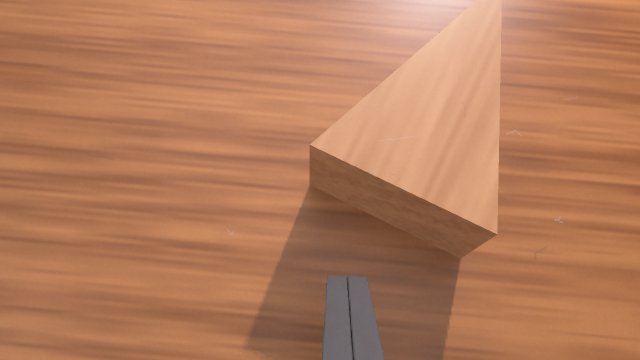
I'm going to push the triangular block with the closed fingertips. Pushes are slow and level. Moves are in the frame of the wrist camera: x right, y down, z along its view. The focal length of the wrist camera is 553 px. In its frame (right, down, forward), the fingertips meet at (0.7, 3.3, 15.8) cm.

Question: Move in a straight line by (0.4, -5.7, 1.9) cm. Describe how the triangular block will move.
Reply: It slides, and turns clockwise by about 35° (seen from above).

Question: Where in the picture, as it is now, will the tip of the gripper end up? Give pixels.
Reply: (356, 104)

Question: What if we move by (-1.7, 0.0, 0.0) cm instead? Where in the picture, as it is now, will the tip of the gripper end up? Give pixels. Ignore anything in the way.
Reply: (284, 294)

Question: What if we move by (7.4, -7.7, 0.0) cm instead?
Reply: (605, 23)
